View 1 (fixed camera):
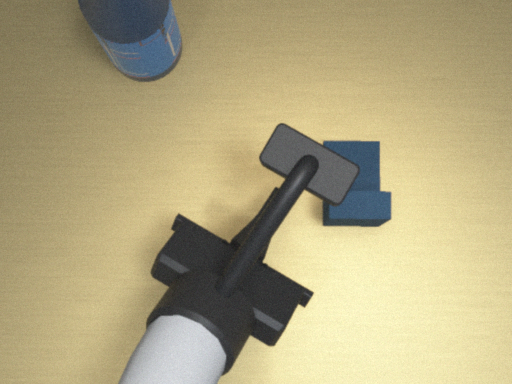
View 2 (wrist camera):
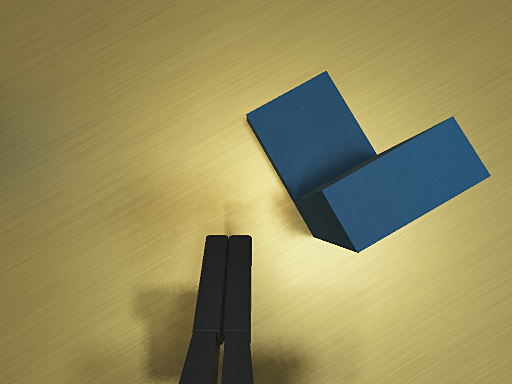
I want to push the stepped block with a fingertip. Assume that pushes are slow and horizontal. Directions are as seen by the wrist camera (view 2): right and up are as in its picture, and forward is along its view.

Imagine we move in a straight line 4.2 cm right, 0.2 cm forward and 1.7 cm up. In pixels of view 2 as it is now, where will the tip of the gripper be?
[334, 200]

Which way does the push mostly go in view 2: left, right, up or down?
right

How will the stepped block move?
It slides, and turns counterclockwise by about 15° (seen from above).
